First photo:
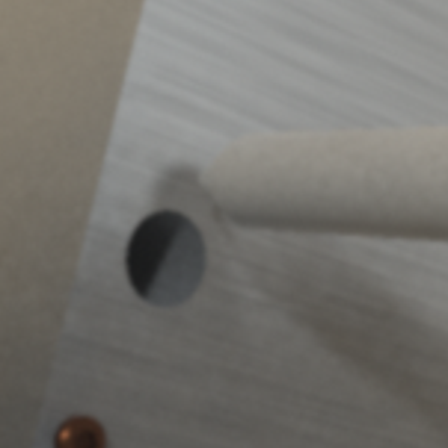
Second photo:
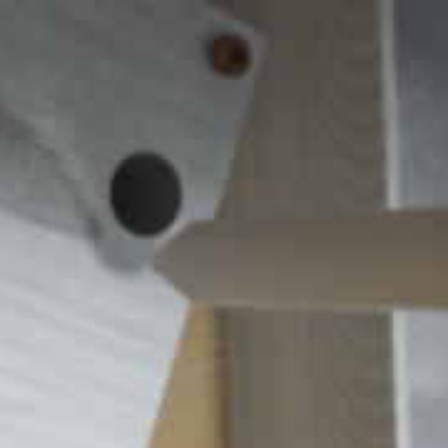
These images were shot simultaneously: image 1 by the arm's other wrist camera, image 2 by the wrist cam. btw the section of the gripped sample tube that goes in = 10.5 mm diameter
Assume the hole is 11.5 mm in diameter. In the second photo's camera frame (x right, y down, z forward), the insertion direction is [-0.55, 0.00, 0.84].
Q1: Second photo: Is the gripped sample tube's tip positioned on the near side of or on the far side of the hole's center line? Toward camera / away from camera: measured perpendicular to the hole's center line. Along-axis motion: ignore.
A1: near side
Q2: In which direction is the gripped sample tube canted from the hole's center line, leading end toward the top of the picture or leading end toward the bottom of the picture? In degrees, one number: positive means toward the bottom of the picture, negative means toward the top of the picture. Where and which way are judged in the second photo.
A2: 1
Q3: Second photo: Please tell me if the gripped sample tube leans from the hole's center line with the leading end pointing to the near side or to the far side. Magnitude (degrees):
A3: near side, 4°
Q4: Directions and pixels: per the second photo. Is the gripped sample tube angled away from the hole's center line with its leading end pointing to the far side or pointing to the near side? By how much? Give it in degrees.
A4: near side, 4°
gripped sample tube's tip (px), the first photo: [208, 180]
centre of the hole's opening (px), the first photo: [166, 259]
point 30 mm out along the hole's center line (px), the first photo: [340, 269]
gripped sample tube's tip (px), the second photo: [157, 262]
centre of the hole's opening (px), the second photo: [146, 194]
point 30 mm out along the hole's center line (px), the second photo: [285, 184]
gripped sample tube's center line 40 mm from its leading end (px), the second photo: [389, 260]
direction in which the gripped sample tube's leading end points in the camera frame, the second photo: [-0.61, 0.01, 0.79]
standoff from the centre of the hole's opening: 6.1 mm
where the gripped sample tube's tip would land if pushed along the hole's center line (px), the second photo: [133, 262]
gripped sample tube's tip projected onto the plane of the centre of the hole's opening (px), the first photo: [177, 181]
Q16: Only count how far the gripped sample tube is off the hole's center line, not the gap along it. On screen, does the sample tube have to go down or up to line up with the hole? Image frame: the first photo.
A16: Down
